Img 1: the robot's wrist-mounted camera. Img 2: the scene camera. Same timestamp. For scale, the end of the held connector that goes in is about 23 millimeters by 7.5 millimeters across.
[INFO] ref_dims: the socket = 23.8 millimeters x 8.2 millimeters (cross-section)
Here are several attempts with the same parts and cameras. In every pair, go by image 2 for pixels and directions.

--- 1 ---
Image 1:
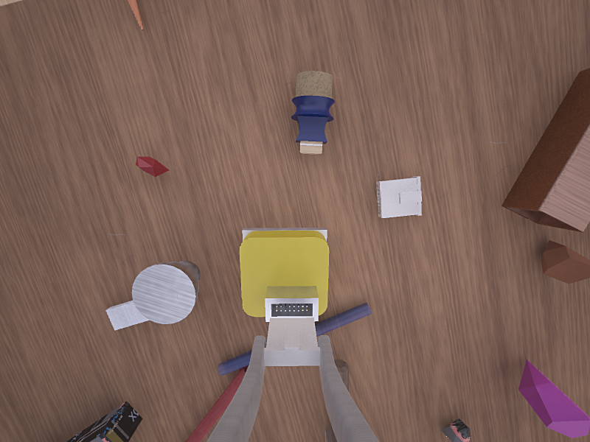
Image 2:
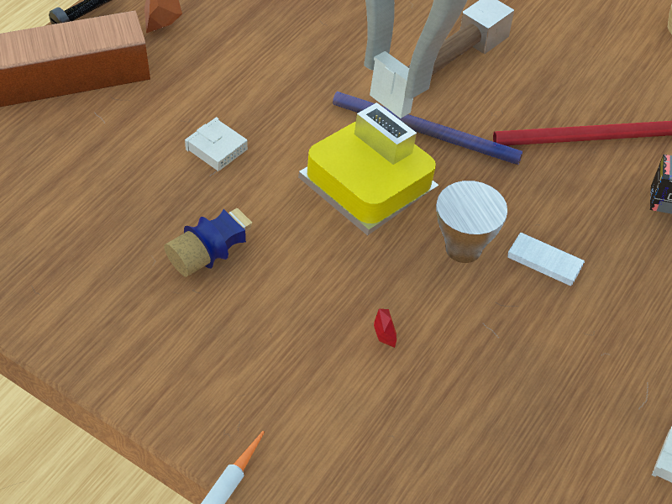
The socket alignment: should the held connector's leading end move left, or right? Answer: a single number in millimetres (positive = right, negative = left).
0.0

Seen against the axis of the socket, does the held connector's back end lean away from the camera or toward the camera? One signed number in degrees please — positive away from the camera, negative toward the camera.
0

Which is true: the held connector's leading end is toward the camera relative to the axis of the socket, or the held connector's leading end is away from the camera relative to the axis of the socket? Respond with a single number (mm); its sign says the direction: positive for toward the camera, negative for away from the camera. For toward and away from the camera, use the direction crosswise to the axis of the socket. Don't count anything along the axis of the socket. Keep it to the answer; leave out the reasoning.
0.0

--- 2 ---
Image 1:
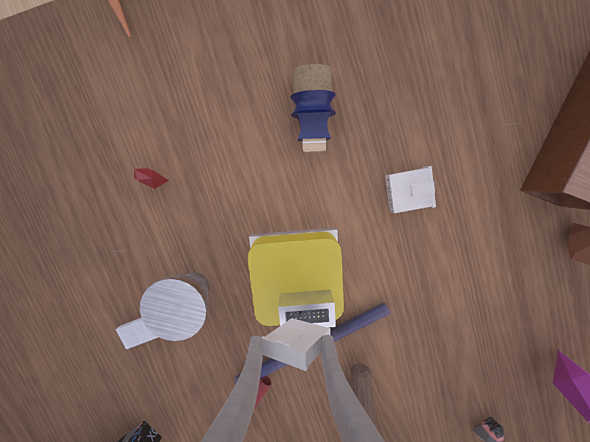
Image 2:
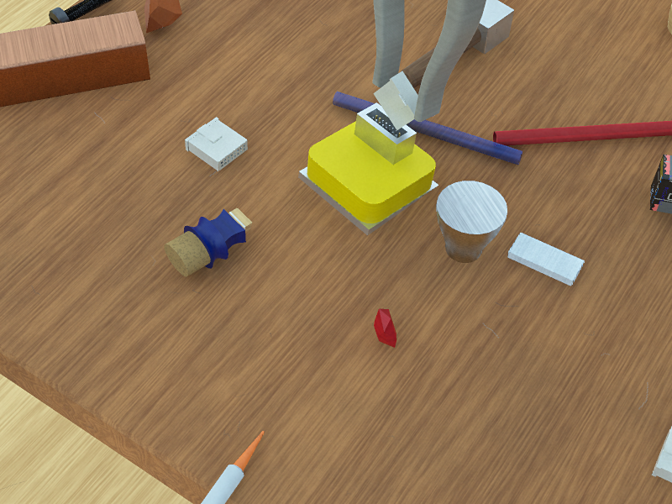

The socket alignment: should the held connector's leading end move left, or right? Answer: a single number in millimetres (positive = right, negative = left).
-0.6

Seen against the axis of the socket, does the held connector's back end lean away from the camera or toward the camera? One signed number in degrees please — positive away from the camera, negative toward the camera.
-29

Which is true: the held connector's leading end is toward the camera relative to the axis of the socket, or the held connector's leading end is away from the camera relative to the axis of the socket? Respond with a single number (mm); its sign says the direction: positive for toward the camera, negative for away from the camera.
-2.5

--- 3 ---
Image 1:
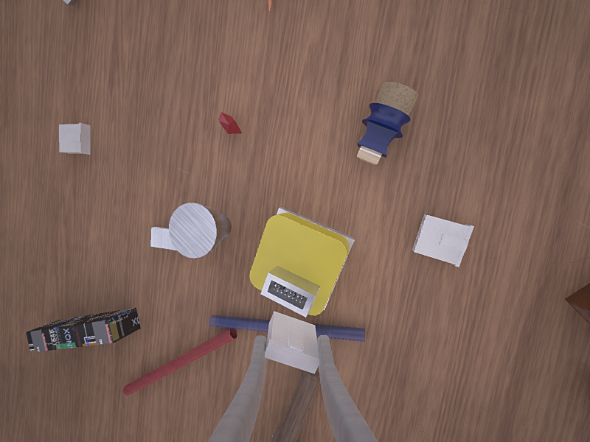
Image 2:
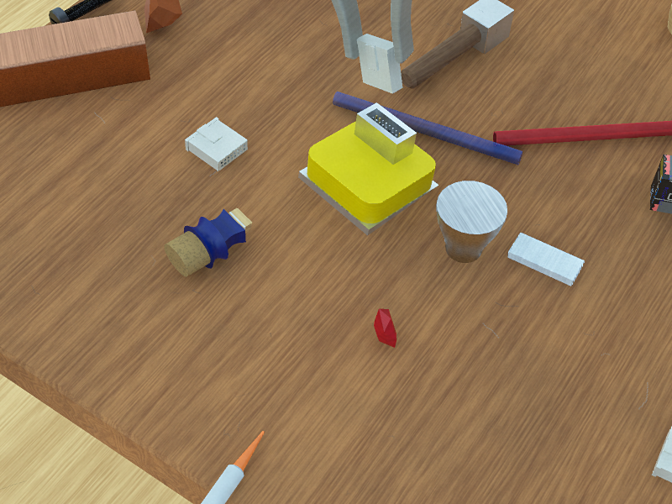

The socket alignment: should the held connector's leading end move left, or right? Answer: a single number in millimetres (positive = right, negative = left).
5.4

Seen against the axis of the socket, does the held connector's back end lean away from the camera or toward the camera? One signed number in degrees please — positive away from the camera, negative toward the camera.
11

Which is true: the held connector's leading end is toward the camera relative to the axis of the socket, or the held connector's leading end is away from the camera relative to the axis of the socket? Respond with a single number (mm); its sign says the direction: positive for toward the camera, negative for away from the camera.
-10.6
